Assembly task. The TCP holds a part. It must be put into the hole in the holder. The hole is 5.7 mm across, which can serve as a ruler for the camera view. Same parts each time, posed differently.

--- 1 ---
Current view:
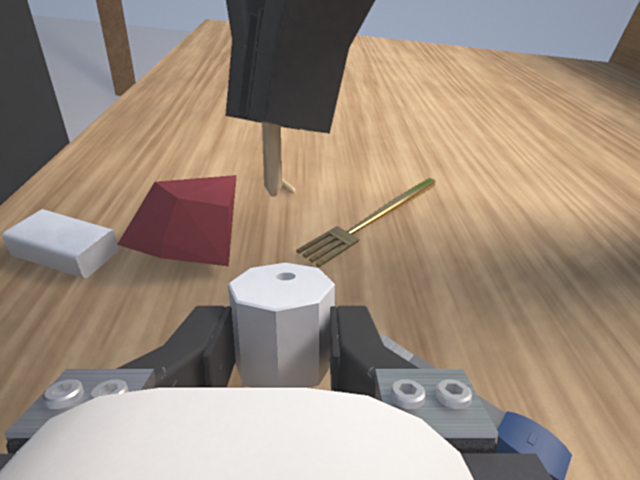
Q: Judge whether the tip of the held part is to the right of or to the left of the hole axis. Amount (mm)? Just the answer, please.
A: left, 2.6 mm
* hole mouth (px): [285, 276]
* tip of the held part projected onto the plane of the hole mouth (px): [276, 278]

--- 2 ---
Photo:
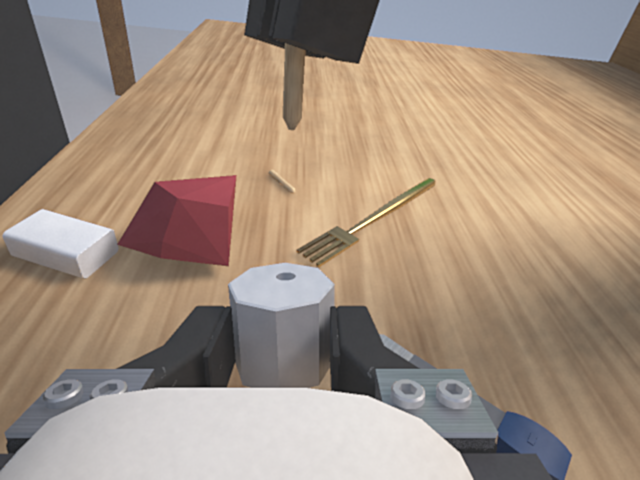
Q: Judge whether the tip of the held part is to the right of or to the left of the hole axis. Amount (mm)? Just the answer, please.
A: right, 2.6 mm
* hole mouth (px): [285, 276]
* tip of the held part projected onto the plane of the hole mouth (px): [295, 279]

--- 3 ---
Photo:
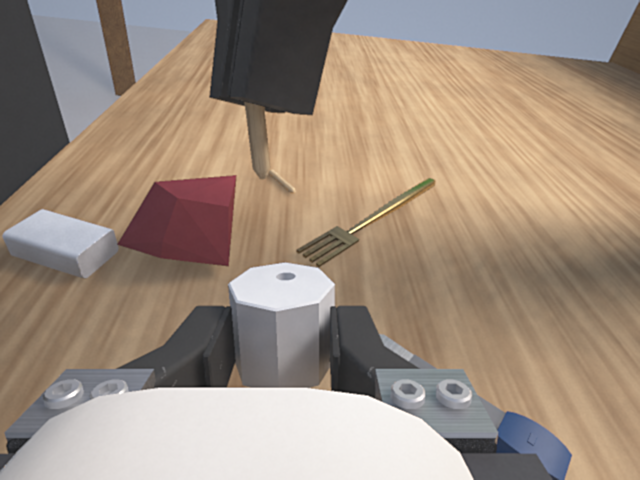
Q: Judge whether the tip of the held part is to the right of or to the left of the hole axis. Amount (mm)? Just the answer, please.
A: left, 5.2 mm
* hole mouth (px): [285, 276]
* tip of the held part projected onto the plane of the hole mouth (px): [267, 275]

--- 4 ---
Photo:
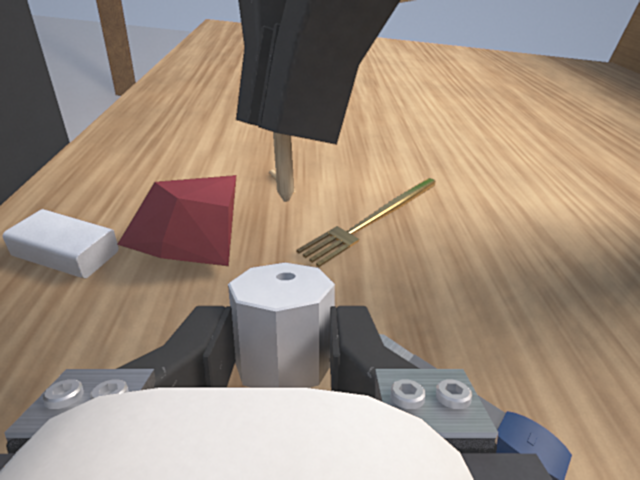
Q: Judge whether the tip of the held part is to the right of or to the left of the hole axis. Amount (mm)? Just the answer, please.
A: right, 0.8 mm
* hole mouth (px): [285, 276]
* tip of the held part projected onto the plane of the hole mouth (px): [288, 273]

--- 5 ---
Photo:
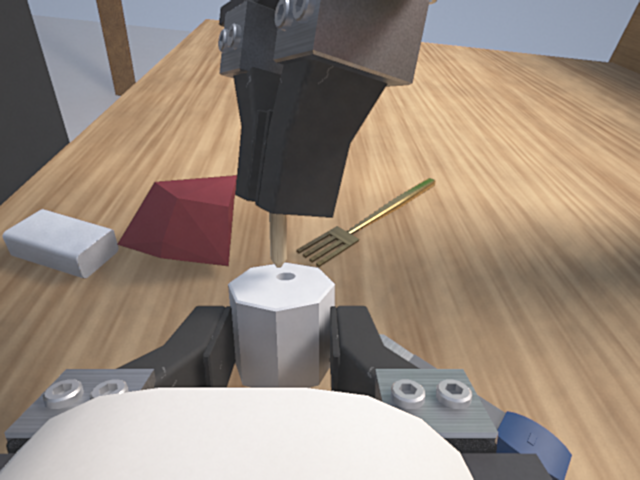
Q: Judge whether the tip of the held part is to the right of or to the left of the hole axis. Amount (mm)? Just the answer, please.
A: left, 1.9 mm
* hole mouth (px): [285, 276]
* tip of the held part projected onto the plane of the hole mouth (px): [279, 275]

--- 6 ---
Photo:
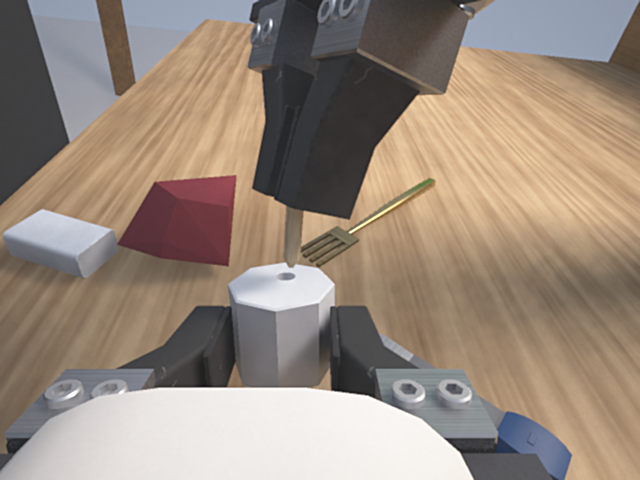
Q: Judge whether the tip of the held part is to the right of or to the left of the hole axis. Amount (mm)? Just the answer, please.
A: right, 1.5 mm
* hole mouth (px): [285, 276]
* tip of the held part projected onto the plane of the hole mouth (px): [291, 278]

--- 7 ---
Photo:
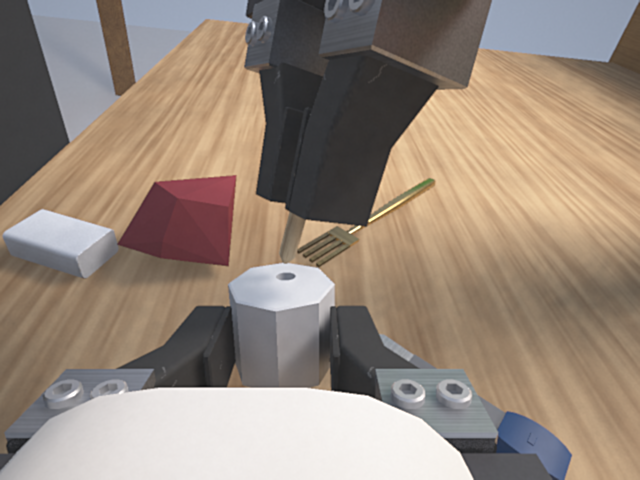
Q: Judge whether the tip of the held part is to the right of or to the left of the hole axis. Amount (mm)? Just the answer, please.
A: left, 0.1 mm
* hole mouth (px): [285, 276]
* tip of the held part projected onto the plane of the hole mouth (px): [285, 276]

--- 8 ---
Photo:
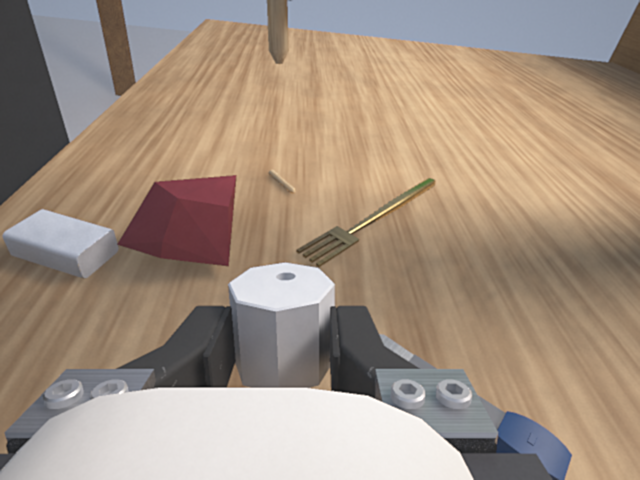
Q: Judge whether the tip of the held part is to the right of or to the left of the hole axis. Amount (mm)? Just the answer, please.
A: 0.0 mm
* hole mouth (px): [285, 276]
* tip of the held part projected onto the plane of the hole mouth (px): [285, 276]
